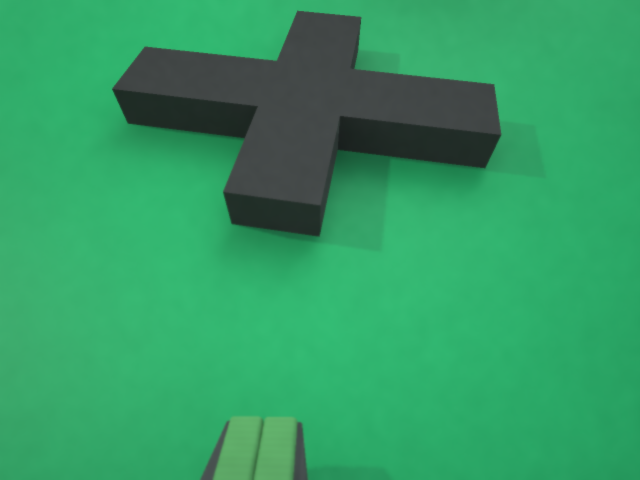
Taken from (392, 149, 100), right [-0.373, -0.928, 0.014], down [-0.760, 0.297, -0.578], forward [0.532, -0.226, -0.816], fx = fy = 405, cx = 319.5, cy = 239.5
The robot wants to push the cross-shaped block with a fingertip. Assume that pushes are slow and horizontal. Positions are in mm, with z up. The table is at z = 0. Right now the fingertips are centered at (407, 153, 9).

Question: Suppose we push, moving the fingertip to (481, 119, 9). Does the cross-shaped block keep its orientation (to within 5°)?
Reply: Yes
